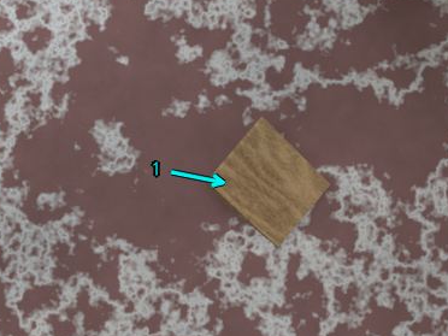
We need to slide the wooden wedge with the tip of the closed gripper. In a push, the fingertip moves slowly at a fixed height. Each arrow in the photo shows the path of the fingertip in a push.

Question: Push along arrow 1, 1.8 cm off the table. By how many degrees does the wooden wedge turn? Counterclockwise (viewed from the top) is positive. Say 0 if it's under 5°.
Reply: 10
